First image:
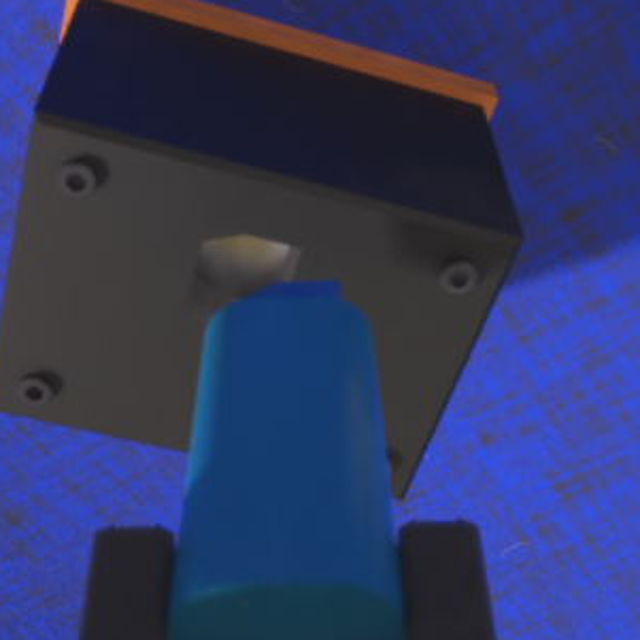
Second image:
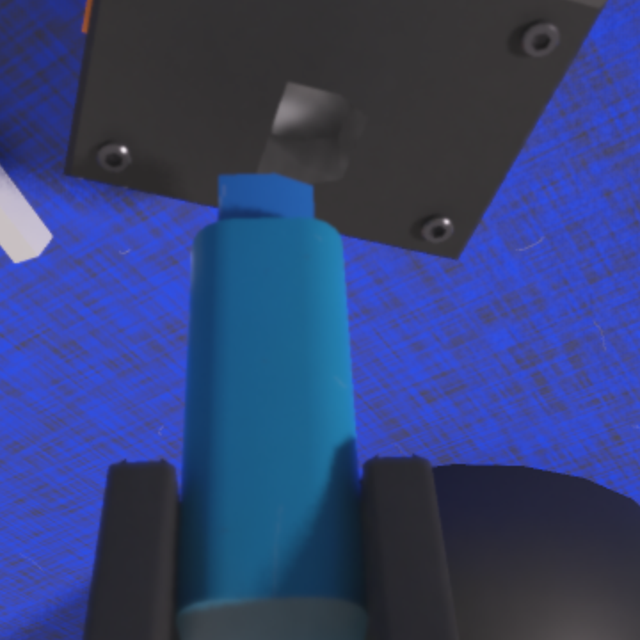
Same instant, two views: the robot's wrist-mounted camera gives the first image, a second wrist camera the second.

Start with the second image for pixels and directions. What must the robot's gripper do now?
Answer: Swing the held power connector's rear end 6° towards the camera, pivoting on its tip. Twist it 17° clockwise, as seen from its rear end. Move the held power connector 6 mm right and 1 mm towards the camera. Then slide it straight in.
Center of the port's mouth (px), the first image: (239, 288)
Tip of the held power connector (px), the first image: (289, 338)
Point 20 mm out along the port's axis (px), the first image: (232, 400)
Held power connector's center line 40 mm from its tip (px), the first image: (288, 604)
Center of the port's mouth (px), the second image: (313, 139)
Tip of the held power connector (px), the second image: (267, 215)
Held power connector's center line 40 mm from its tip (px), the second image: (271, 546)
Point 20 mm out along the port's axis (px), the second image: (320, 255)
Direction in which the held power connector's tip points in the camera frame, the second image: [-0.01, -0.82, 0.58]
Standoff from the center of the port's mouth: 12 mm
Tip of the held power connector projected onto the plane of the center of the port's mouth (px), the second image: (266, 150)
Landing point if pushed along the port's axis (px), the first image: (289, 277)
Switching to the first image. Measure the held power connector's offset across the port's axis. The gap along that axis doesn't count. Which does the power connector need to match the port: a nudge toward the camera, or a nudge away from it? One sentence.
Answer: It needs a nudge away from the camera.
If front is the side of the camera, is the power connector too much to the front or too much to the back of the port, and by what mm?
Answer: Too much to the front, 2 mm.
